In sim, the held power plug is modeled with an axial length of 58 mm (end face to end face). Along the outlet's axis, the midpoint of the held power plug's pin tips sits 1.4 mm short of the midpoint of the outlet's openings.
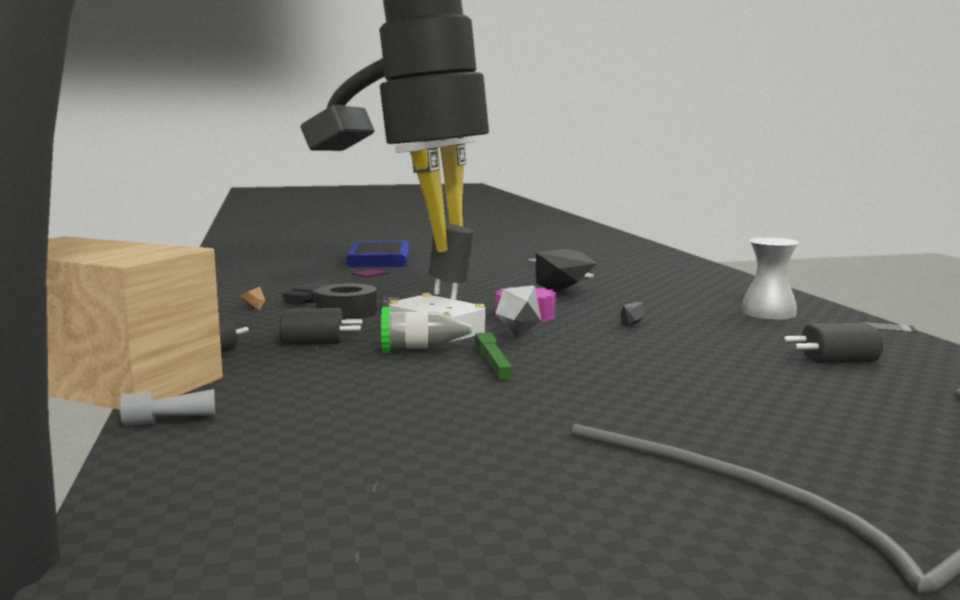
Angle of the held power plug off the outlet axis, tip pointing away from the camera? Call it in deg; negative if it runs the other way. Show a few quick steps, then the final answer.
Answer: If it were straight, the held power plug would be seen about 78° from end-on
It's seen about 76° from end-on
Its tail end leans 78 - 76 = 2° closer to the camera, so its tip points farther from the camera
Answer: +2
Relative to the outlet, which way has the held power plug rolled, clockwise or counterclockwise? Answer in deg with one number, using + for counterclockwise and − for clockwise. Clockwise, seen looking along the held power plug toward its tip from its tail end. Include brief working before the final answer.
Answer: Across its tip, its midline runs from (434, 293) to (455, 300)
Matched to the outlet, that would run from (435, 293) to (455, 300)
So it's rolled about 2° counterclockwise
Answer: +2
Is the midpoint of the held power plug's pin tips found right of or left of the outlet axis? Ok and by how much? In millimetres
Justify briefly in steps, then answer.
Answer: Tip at (445, 296), outlet at (440, 305)
Gap along the axis ≈ 1.4 mm
Pushed straight in, it lands at (445, 298)
Its miss has a component of 4.2 px right
Scale that way ≈ 1.24 px/mm
Offset = 4.2 / 1.24 = 3.4 mm
Answer: 3.4 mm right
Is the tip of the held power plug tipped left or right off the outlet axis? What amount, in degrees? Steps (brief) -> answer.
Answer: Tip at (445, 296)
50 mm back along its center line: (452, 236)
If it were straight, that would be at (444, 236)
The difference has a component of 8.1 px right
At about 1.24 px/mm, that's 8.1 / 1.24 = 6.5 mm
Its tail end leans asin(6.5 / 50) = 7° that way, so its tip points left
Answer: 7° left
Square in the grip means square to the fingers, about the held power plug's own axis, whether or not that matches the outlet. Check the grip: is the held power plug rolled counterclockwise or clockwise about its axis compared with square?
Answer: Clockwise
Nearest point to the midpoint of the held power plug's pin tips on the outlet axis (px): (440, 304)
